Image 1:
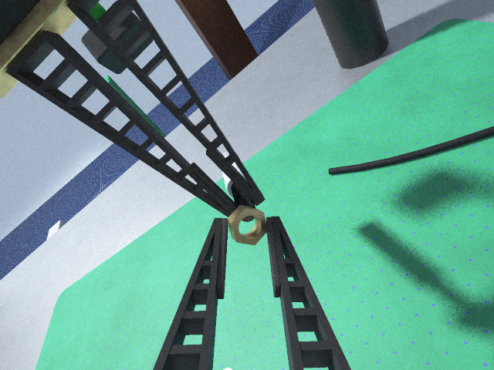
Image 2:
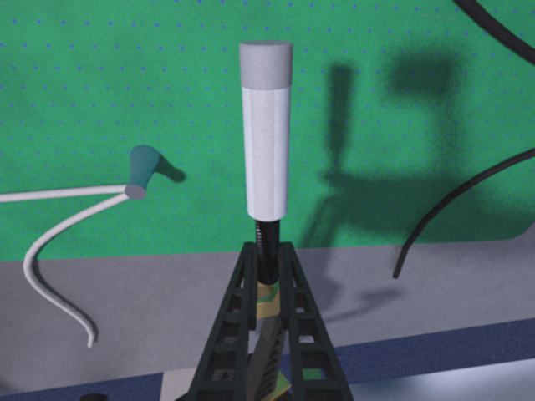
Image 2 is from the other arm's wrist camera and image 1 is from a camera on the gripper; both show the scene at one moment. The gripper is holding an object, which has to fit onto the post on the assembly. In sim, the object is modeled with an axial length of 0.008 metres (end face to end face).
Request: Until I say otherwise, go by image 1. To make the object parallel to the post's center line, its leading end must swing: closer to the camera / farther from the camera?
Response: Closer
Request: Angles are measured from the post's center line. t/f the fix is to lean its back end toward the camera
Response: false
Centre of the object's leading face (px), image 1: x=244, y=222
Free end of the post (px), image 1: x=247, y=213
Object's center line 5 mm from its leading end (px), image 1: x=247, y=225
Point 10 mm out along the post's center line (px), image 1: x=250, y=223
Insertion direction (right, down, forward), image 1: [-0.15, -0.37, 0.92]
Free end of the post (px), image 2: x=268, y=277
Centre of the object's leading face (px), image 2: x=261, y=290
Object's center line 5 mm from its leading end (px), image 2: x=265, y=297
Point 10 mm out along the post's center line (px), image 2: x=268, y=293
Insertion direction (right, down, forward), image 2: [-0.01, -0.85, -0.52]
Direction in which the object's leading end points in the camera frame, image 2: [-0.30, -0.84, -0.45]
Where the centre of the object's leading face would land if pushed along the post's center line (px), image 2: x=261, y=279
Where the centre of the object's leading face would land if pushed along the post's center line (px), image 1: x=242, y=216
